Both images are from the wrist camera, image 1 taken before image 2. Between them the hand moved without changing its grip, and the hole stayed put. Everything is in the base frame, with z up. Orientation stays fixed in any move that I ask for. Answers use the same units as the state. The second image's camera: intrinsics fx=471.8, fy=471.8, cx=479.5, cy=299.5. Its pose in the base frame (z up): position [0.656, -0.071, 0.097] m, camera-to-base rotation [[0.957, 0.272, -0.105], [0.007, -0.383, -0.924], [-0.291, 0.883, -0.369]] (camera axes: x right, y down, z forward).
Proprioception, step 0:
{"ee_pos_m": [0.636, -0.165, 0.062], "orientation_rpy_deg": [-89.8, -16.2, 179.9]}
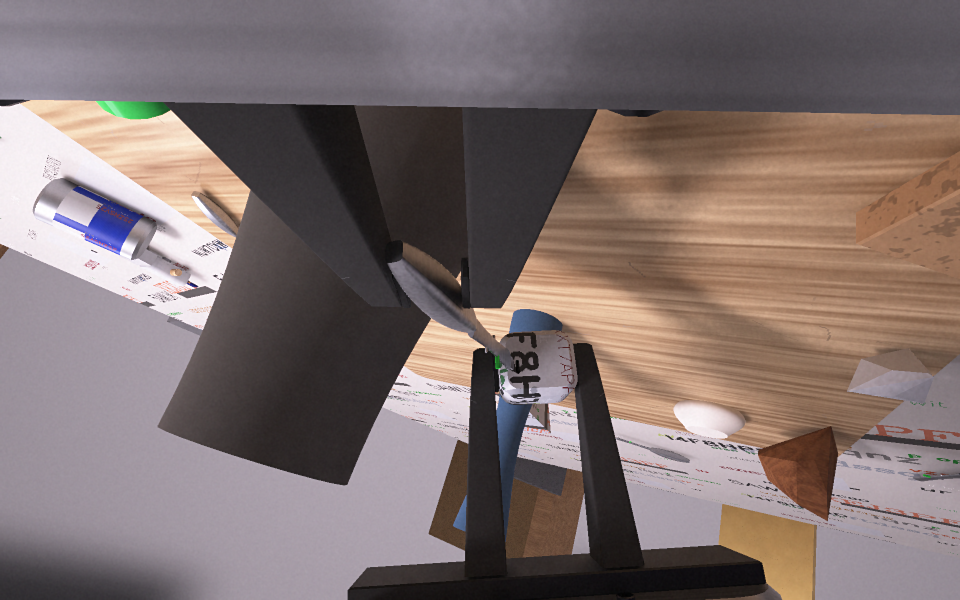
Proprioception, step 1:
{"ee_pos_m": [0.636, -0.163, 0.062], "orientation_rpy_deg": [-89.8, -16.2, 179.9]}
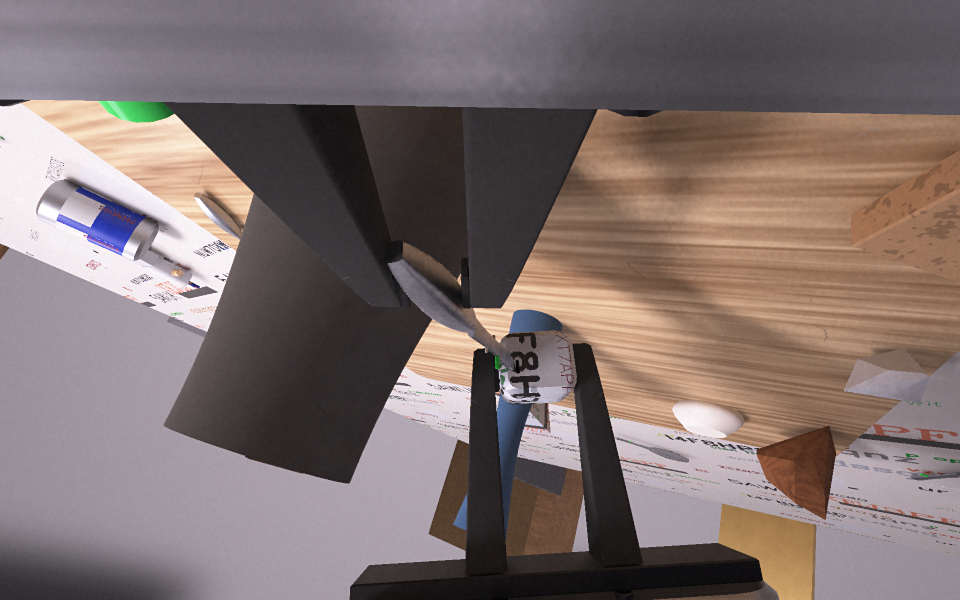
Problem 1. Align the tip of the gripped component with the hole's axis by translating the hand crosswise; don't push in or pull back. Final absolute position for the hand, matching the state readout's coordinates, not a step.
[0.638, -0.163, 0.061]
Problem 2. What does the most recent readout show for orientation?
[-89.8, -16.2, 179.9]
